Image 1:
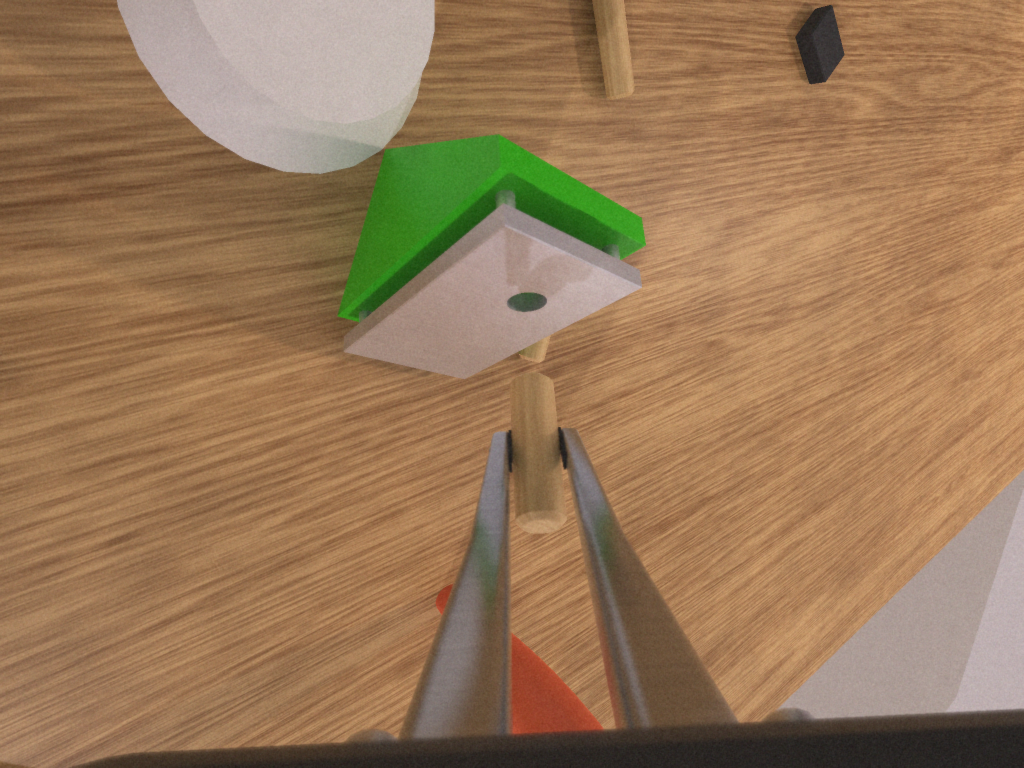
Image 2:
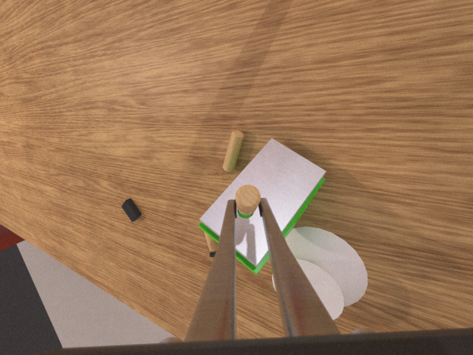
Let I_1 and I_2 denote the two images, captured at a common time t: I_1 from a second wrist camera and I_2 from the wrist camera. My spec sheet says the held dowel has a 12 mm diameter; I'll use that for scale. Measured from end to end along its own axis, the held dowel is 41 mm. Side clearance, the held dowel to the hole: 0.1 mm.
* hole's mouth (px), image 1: [526, 302]
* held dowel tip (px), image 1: [531, 381]
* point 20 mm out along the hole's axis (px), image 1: [531, 363]
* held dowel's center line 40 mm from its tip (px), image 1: [541, 522]
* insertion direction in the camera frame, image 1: [-0.05, -0.94, 0.34]
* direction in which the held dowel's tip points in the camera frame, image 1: [-0.04, -0.82, 0.57]
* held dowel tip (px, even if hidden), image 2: [246, 205]
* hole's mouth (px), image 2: [245, 210]
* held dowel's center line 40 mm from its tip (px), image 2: [248, 197]
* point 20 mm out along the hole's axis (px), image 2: [245, 200]
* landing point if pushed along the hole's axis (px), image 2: [246, 219]
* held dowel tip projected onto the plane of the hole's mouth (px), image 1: [524, 290]

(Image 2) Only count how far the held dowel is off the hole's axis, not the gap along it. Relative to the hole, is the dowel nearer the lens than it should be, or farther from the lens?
Nearer

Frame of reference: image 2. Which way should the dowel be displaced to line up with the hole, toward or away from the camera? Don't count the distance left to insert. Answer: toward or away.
away

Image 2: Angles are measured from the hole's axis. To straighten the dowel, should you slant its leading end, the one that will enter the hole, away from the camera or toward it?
toward

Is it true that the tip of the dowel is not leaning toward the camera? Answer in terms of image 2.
Yes
